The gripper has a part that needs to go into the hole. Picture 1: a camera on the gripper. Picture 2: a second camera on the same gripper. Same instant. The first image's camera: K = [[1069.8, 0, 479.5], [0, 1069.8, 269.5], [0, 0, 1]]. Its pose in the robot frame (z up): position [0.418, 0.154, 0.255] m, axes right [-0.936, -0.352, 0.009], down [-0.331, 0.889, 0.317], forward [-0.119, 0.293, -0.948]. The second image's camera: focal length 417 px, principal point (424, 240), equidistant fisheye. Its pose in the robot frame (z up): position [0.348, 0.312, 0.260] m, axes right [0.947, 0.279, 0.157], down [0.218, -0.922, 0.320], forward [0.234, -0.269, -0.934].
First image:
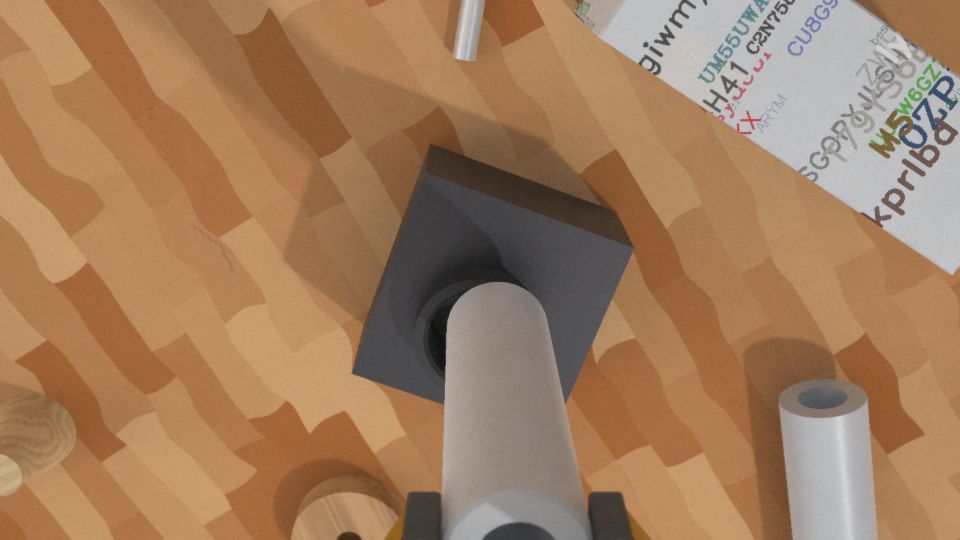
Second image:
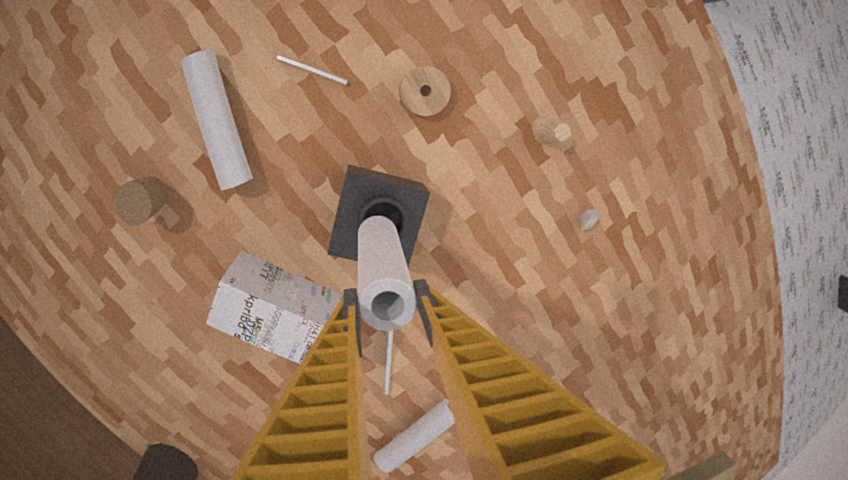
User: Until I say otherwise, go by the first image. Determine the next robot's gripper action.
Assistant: Shift the part 4.8 mm left and 5.2 mm farther from the camera. Then slide it straight in.
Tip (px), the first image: (497, 329)
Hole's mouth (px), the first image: (477, 340)
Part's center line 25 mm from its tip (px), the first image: (501, 373)
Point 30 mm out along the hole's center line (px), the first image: (478, 393)
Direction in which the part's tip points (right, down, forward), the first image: [-0.02, -0.32, 0.95]
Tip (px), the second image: (377, 234)
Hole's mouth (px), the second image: (383, 222)
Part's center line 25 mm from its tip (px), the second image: (379, 248)
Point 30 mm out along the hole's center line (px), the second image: (386, 237)
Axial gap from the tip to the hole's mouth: 6.3 mm
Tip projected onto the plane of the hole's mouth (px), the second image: (377, 231)
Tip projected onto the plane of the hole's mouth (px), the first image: (496, 319)

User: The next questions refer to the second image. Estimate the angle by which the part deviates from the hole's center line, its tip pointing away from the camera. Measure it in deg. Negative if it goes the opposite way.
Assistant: 0
